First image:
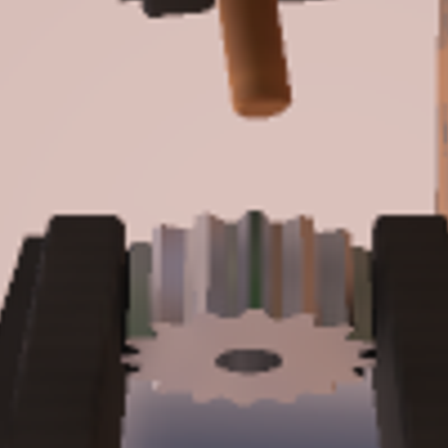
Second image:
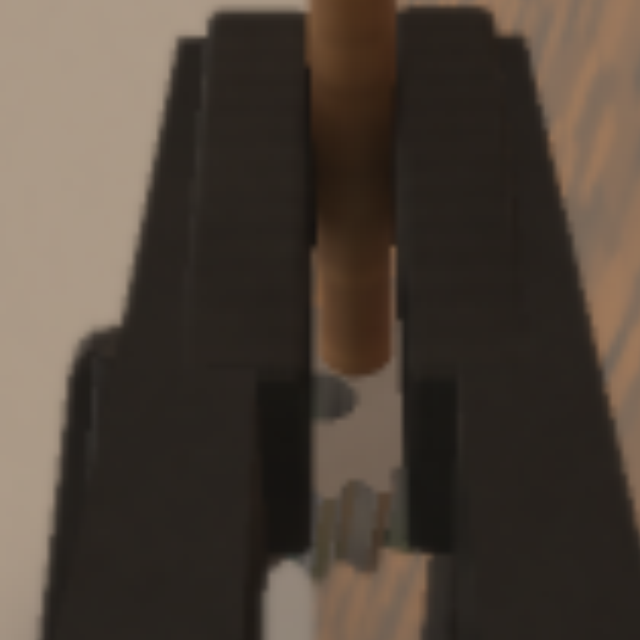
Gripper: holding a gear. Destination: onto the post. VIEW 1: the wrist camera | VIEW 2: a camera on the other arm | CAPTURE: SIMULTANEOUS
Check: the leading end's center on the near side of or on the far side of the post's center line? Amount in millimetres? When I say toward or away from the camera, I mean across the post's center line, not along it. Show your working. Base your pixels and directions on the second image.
The second image: leading end at [320, 396], post at [356, 352]
The first image: leading end at [248, 269], post at [263, 109]
Let g be the gap along the axis, d the offset away from the second image's camera, and s the offset to the right in the second image
s ≈ -2.8 mm
In the second image it looks 3.3 mm out along the axis: 0.63 g - 0.78 d - 0.01 s = 3.3
In the first image it looks 13.3 mm out along the axis: 0.94 g + 0.35 d + 0.03 s = 13.3
Solving: g = 12.1 mm, d = 5.6 mm
So: far side, 5.6 mm

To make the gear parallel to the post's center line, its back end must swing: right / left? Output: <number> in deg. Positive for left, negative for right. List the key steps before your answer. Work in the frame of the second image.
Leading end at [320, 396]
10 mm back along its center line: [307, 491]
If it were straight, that would be at [323, 472]
The difference has a component of 16.6 px left
At about 12.46 px/mm, that's 16.6 / 12.46 = 1.3 mm
Its back end leans asin(1.3 / 10) = 7° that way, so its leading end points right
So: -7

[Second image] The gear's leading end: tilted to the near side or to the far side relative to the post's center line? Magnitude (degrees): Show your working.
Leading end at [320, 396]
10 mm back along its center line: [307, 491]
If it were straight, that would be at [323, 472]
The difference has a component of 19.8 px to the near side
At about 10.41 px/mm, that's 19.8 / 10.41 = 1.9 mm
Its back end leans asin(1.9 / 10) = 11° that way, so its leading end points to the far side
So: far side, 11°
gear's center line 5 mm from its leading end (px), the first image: [248, 322]
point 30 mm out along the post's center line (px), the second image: [360, 585]
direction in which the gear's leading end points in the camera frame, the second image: [0.13, -0.81, -0.57]
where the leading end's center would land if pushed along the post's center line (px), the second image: [316, 291]
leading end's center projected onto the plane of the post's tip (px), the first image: [230, 136]

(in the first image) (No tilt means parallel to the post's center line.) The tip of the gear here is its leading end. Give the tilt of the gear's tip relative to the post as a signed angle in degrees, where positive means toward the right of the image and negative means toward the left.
+7°

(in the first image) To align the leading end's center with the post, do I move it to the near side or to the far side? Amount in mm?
near side, 5.5 mm

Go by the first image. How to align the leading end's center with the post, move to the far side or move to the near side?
near side
